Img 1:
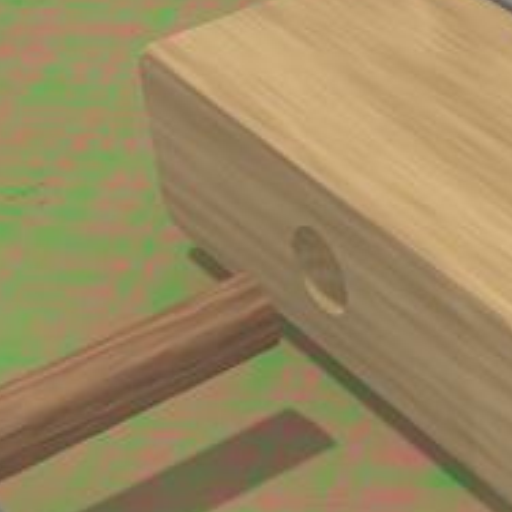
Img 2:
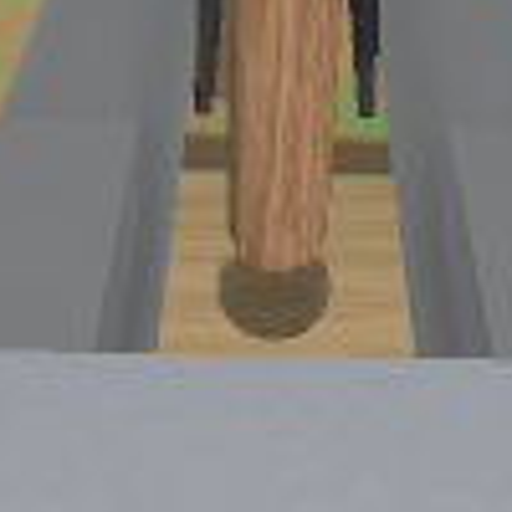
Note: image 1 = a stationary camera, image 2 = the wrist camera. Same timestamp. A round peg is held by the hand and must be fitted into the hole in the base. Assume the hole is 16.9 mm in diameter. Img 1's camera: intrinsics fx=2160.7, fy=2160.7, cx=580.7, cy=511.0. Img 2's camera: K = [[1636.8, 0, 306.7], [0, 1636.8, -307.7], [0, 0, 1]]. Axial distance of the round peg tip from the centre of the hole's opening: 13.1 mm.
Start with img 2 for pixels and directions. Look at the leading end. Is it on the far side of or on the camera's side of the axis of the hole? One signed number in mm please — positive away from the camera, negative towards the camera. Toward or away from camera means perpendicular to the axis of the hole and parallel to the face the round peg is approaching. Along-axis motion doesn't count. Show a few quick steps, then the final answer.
Img 2: leading end at (277, 225), hole at (273, 285)
Img 1: leading end at (258, 309), hole at (319, 270)
Let g be the gap along the axis, d the offset away from img 2's camera, and s the offset to the right in img 2
s ≈ -0.1 mm
In img 2 it looks 8.2 mm out along the axis: 0.46 g + 0.89 d = 8.2
In img 1 it looks 12.6 mm out along the axis: 0.91 g + 0.27 d + 0.3 s = 12.6
Solving: g = 13.2 mm, d = 2.4 mm
Answer: 2.4

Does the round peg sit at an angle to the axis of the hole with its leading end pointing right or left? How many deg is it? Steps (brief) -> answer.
Leading end at (277, 225)
50 mm back along its center line: (284, 11)
If it were straight, that would be at (295, 14)
The difference has a component of 11.2 px left
At about 8.14 px/mm, that's 11.2 / 8.14 = 1.4 mm
Its rear end leans asin(1.4 / 50) = 2° that way, so its leading end points right
Answer: 2° right

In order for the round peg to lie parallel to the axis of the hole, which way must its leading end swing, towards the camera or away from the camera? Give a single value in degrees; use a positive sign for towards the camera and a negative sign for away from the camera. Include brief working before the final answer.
If it were straight, the round peg would be seen about 30° from end-on
It's seen about 30° from end-on
Its rear end leans 30 - 30 = 0°
Answer: 0

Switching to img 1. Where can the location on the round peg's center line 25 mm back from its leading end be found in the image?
(134, 369)

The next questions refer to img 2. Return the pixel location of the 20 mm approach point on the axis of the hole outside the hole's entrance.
(279, 214)

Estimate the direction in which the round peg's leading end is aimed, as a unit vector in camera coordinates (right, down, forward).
[-0.03, 0.74, 0.67]

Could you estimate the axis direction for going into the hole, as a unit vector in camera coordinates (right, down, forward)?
[-0.06, 0.74, 0.67]

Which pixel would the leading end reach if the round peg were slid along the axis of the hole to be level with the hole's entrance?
(274, 270)

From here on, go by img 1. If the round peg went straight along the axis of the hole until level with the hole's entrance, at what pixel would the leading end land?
(321, 281)

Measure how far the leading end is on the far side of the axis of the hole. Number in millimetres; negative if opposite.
1.5

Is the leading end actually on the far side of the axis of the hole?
Yes
